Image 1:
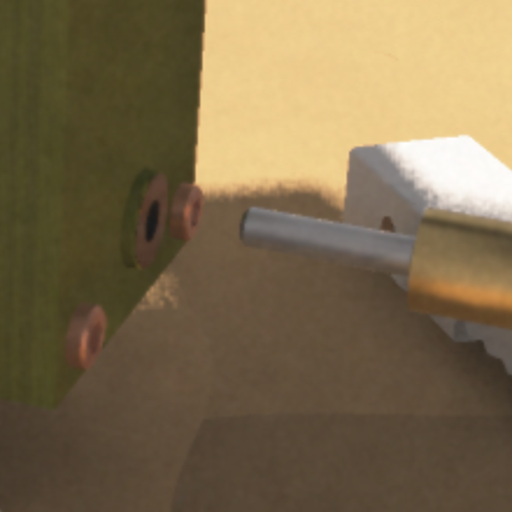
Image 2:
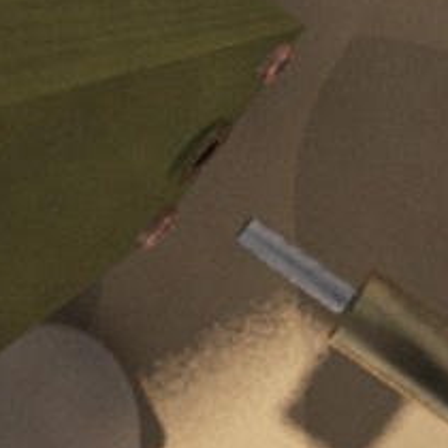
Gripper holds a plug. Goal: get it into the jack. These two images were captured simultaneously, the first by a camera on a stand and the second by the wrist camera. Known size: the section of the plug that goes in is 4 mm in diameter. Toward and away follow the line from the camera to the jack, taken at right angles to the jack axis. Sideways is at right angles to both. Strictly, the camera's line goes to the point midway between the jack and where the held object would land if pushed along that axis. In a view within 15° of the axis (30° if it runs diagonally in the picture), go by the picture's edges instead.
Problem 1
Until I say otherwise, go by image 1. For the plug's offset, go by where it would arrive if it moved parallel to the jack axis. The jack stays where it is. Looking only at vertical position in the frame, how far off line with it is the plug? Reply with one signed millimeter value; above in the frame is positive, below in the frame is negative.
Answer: +1.2 mm

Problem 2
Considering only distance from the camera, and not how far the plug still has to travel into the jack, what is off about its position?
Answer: It is too close to the camera

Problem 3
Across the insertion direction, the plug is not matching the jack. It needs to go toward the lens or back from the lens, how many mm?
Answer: Back from the lens, 4.3 mm.

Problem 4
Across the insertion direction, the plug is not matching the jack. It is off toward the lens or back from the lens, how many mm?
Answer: Toward the lens, 4.3 mm.
